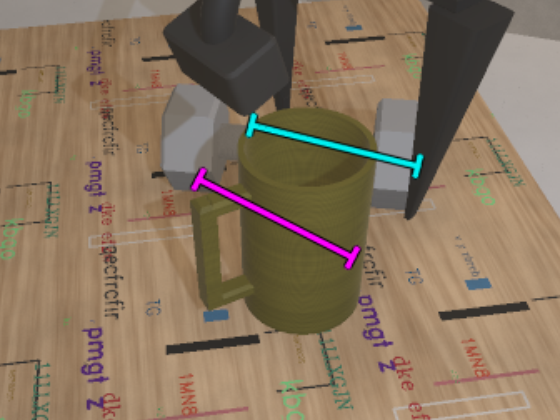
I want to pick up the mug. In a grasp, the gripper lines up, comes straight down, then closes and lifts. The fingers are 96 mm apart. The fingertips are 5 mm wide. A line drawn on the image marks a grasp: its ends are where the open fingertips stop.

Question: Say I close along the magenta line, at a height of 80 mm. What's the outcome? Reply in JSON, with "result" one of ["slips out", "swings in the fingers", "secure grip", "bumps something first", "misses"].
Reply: {"result": "secure grip"}
